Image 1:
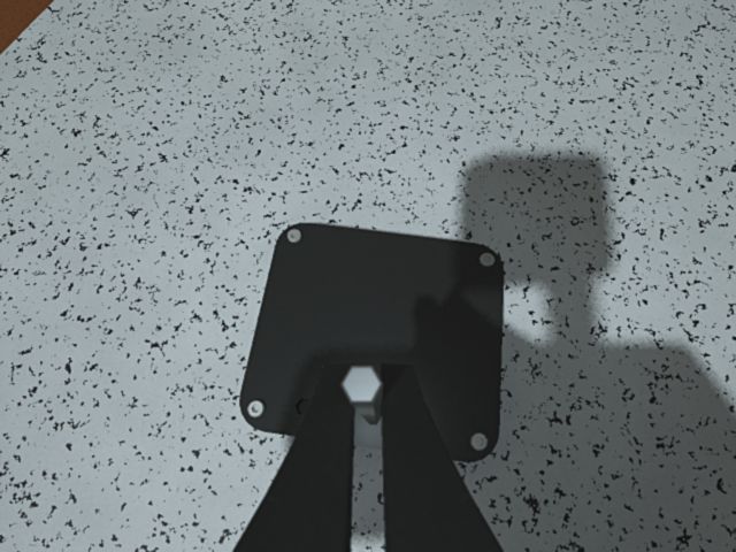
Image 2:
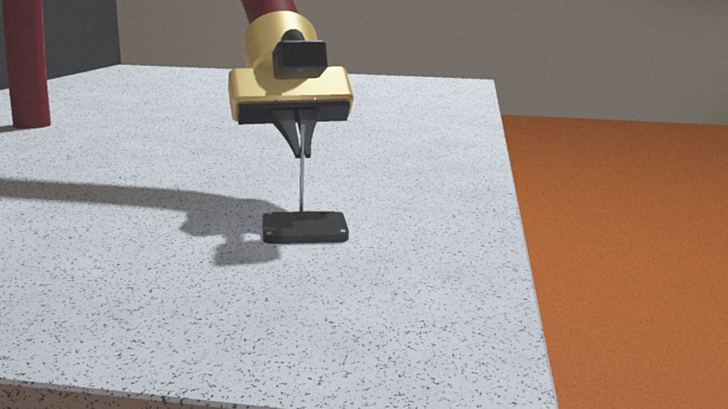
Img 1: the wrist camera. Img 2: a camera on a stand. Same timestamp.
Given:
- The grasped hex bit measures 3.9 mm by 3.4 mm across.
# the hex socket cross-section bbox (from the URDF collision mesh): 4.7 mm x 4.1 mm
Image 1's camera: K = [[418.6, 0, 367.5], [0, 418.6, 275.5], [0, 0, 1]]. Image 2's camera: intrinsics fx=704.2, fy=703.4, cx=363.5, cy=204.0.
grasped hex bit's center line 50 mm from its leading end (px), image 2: (302, 156)
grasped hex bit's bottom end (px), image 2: (301, 212)
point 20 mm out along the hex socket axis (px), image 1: (290, 402)

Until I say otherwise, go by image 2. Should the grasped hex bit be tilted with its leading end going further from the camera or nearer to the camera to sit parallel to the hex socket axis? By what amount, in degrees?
0 deg

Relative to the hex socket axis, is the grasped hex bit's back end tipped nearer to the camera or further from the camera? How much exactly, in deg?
0 deg
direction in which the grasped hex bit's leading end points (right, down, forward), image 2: [-0.04, 0.95, 0.30]
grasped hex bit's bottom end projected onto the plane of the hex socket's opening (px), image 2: (301, 213)
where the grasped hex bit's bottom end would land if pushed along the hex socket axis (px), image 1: (373, 418)
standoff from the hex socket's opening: 1.8 mm

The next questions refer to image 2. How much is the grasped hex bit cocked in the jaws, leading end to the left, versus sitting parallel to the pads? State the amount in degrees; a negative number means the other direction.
1

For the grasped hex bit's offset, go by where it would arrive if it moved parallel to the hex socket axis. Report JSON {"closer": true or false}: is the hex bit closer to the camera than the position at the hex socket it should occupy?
{"closer": true}

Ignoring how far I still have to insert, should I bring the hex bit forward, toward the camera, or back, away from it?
I should bring it back.
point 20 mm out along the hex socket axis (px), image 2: (323, 191)
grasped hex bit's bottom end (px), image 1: (373, 418)
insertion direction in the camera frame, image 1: [0.01, 0.35, 0.94]
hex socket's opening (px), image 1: (303, 406)
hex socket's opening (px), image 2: (322, 213)
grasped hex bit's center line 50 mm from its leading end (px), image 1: (368, 404)

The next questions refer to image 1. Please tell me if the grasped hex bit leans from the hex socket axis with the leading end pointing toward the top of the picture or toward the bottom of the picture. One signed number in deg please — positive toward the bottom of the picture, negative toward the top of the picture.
1

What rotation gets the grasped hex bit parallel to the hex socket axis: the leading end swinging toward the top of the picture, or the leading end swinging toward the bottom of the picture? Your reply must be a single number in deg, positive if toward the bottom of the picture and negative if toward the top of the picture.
-1

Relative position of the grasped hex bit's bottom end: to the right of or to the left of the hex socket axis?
right

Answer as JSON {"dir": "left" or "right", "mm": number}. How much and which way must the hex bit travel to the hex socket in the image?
{"dir": "left", "mm": 18.7}
